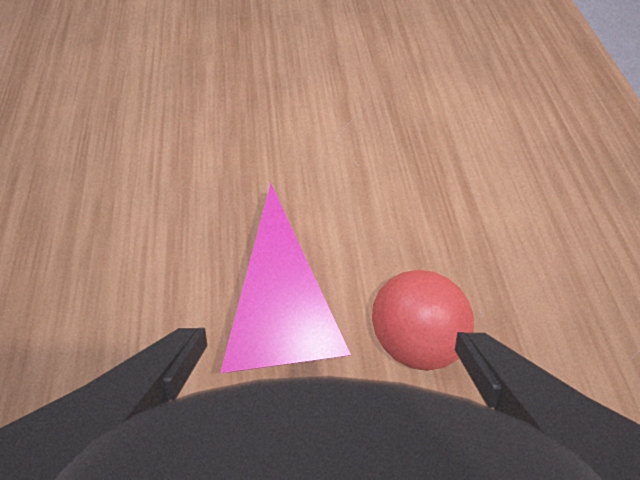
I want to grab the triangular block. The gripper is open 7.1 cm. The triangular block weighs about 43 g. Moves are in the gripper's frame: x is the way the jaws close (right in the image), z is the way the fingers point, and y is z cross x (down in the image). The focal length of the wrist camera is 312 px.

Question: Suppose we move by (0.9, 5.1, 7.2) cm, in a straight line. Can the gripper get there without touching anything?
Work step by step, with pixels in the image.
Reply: Path of the gripper's tip: (329, 338) to (345, 337)
Height above the table: 8.3 cm to -0.5 cm
After 6.1 cm, a finger hits the dome at (431, 344).
Answer: No

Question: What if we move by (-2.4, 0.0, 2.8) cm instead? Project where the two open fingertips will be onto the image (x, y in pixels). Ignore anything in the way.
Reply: (172, 290) and (360, 292)

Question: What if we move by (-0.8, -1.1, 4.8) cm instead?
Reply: (227, 246) and (395, 247)

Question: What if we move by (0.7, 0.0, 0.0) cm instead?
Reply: (231, 336) and (481, 340)

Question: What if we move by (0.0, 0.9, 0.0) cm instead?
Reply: (212, 363) and (452, 367)
